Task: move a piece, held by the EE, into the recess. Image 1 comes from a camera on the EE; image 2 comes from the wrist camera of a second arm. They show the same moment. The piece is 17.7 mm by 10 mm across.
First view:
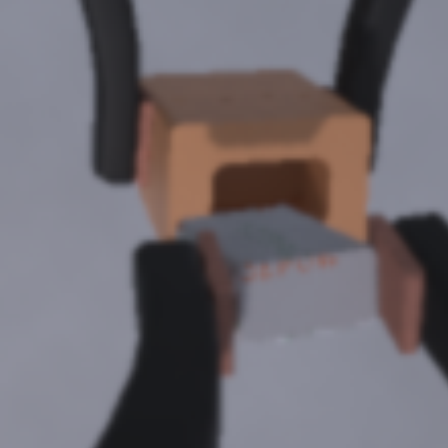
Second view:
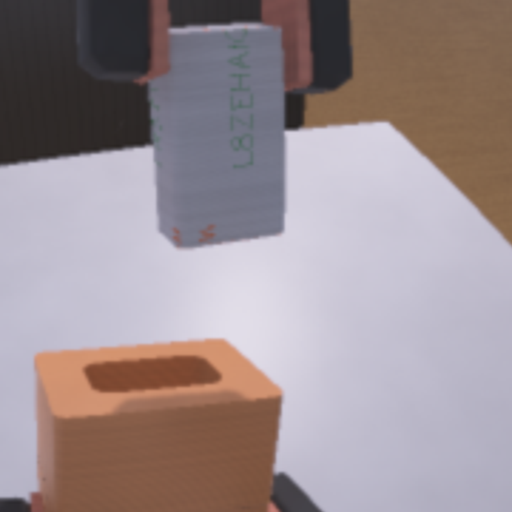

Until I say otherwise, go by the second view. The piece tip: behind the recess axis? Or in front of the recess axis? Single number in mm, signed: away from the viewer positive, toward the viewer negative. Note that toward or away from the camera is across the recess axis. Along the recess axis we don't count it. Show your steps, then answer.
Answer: The second view: tip at (221, 231), recess at (152, 373)
The first view: tip at (235, 245), recess at (271, 196)
Let g be the gap along the axis, d the offset away from the second view's camera, and s the offset to the right in the second view
s ≈ 10.0 mm
In the second view it looks 20.8 mm out along the axis: 0.93 g + 0.37 d - 0.02 s = 20.8
In the first view it looks -8.3 mm across the axis (right is positive): -0.84 d - 0.55 s = -8.3
Solving: g = 21.3 mm, d = 3.3 mm
=> 3.3
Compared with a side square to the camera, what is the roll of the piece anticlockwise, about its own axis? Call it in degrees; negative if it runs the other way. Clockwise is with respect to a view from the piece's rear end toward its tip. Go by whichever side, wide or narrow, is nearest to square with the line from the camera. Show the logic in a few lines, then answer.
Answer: Across its tip, its midline runs from (165, 240) to (273, 224)
Square to the camera, that would run from (162, 232) to (280, 232)
So it's rolled about 23° anticlockwise
=> 23
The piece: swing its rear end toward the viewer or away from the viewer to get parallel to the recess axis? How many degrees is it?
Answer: Away, 9 deg
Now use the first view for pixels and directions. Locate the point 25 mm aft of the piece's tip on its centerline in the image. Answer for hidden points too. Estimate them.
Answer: (296, 286)
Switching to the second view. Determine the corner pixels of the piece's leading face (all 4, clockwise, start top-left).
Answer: (154, 229), (259, 214), (289, 234), (177, 251)
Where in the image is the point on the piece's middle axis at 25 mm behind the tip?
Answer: (214, 61)
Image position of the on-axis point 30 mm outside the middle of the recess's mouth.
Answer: (152, 174)
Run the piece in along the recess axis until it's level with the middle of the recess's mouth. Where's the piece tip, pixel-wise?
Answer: (216, 367)
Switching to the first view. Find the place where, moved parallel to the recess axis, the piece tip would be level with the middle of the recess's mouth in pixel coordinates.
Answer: (208, 200)
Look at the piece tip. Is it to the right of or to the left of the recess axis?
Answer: Left
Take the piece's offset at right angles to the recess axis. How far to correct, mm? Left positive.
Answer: -10.6 mm
